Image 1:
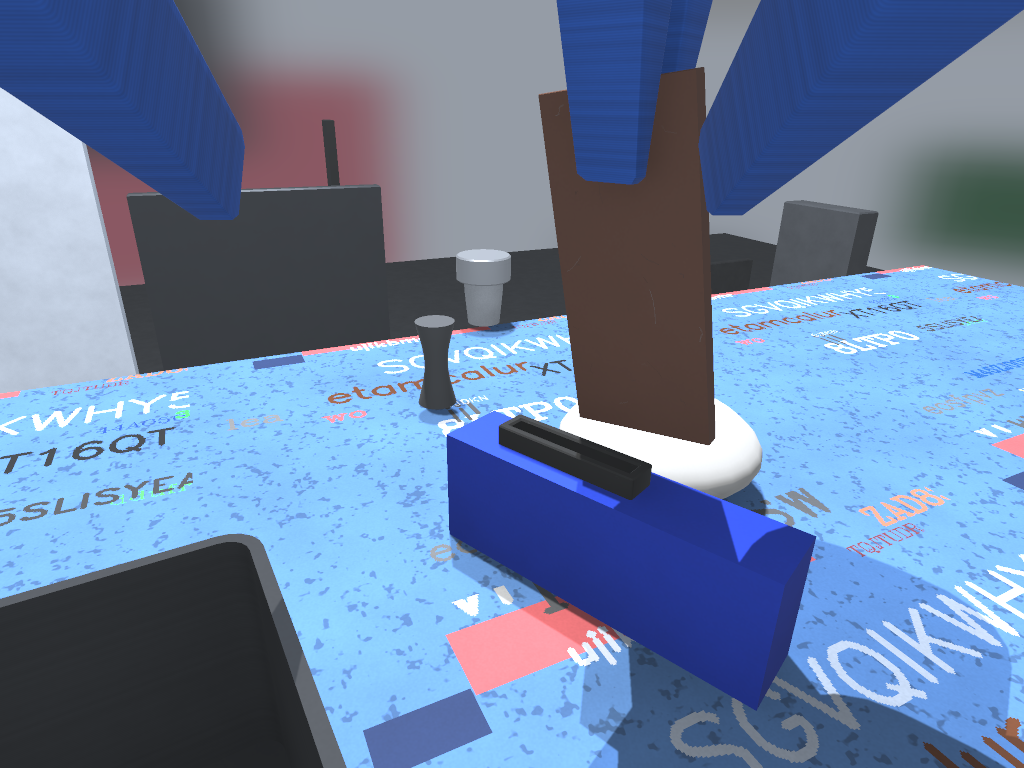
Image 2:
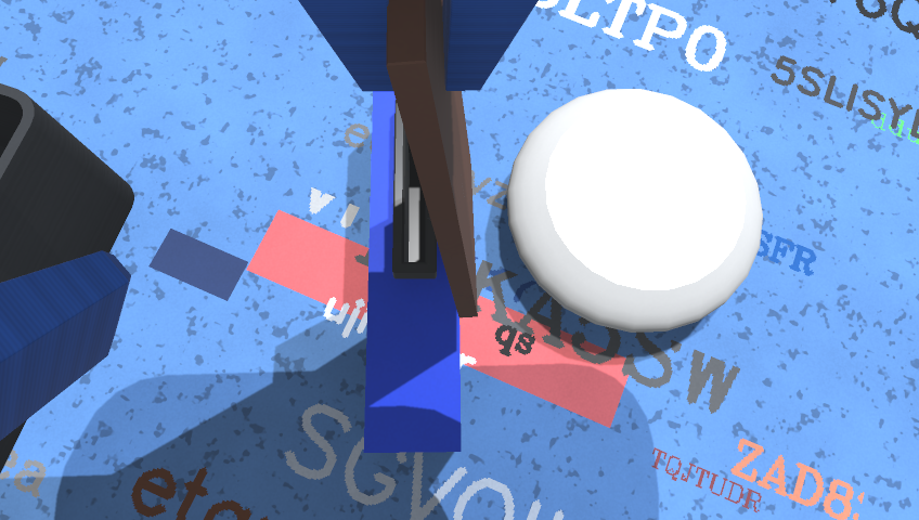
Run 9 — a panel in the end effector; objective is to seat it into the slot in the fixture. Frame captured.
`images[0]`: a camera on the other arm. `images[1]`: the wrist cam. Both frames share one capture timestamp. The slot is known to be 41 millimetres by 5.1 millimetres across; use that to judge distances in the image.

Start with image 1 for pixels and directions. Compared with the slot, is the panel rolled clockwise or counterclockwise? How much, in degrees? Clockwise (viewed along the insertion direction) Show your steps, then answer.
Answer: Across its tip, its midline runs from x=583, y=414 to x=712, y=442
Matched to the slot, that would run from x=584, y=413 to x=711, y=443
So it's rolled about 1° counterclockwise
Answer: 1° counterclockwise
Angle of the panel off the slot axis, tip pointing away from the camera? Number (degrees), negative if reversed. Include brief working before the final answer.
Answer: If it were straight, the panel would be seen about 63° from end-on
It's seen about 60° from end-on
Its top leans 63 - 60 = 3° towards the camera, so its tip points away from the camera
Answer: 3
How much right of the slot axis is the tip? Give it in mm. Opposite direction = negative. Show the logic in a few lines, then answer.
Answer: Tip at x=643, y=427, slot at x=571, y=443
Gap along the axis ≈ 6.0 mm
Pushed straight in, it lands at x=641, y=446
Its miss has a component of 70.4 px right
Scale that way ≈ 3.55 px/mm
Offset = 70.4 / 3.55 = 19.8 mm
Answer: 19.8
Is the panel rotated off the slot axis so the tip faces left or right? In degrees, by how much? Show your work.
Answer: Tip at x=643, y=427
50 mm back along its center line: x=629, y=253
If it were straight, that would be at x=662, y=249
The difference has a component of 33.1 px left
At about 4.08 px/mm, that's 33.1 / 4.08 = 8.1 mm
Its top leans asin(8.1 / 50) = 9° that way, so its tip points right
Answer: 9° right
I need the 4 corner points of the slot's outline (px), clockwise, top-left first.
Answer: x=510, y=424, x=521, y=419, x=638, y=464, x=629, y=472
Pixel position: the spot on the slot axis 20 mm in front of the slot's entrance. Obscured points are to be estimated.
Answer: x=574, y=379
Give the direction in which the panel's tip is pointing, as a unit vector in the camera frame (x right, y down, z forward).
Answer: [0.16, 0.90, 0.40]
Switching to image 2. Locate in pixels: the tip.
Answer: x=465, y=236
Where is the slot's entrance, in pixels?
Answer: x=415, y=182
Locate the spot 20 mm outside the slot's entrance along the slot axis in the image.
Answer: x=413, y=148
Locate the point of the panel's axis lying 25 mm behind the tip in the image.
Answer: x=455, y=185
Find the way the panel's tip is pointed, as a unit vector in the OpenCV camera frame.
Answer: [0.08, 0.37, 0.92]
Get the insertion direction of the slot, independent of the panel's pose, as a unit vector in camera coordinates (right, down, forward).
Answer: [-0.04, 0.27, 0.96]
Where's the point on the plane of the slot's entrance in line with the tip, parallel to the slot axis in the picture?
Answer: x=464, y=243
